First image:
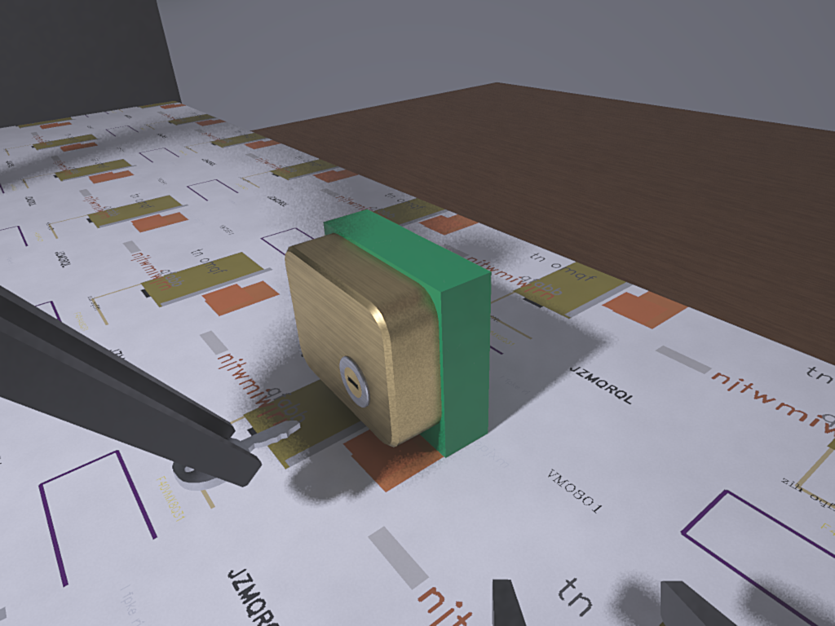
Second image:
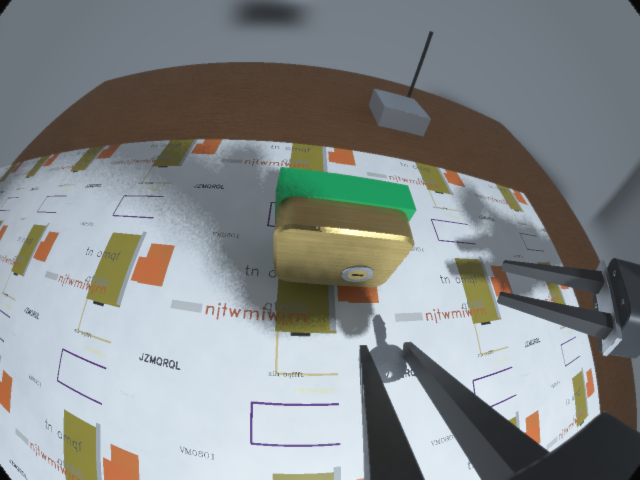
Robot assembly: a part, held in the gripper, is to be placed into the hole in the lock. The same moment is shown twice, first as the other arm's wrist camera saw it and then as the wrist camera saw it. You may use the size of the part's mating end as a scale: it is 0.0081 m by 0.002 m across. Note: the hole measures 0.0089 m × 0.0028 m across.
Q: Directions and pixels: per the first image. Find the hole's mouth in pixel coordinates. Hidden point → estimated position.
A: [352, 382]
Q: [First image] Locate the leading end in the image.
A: [298, 423]
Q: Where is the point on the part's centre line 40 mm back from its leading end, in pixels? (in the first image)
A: [194, 470]
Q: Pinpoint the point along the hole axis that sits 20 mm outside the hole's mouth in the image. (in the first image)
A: [310, 401]
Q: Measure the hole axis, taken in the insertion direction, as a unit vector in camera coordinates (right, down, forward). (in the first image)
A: [0.81, -0.33, 0.48]
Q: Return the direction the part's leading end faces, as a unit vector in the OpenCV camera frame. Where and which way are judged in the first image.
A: [0.77, -0.29, 0.57]
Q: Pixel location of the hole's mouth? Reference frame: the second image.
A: [357, 275]
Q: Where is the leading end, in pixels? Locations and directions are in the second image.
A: [377, 314]
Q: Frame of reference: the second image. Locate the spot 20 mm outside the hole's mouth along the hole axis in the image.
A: [359, 300]
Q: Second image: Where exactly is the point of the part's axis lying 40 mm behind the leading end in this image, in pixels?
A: [388, 373]
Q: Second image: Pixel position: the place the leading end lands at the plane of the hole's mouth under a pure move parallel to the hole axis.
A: [373, 274]
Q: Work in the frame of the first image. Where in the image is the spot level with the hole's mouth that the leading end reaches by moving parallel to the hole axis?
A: [366, 391]
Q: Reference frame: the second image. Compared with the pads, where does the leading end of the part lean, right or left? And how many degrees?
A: Left, 4.8°
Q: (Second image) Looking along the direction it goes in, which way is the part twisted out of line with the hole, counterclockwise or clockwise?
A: It's twisted 9.3° counterclockwise out of line.
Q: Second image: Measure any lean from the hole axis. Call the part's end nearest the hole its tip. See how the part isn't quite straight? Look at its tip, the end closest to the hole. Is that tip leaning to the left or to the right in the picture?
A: Left
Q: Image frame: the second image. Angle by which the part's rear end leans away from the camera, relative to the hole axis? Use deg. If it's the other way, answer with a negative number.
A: -3.3
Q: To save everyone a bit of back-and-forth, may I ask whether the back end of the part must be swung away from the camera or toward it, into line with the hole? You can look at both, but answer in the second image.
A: Away
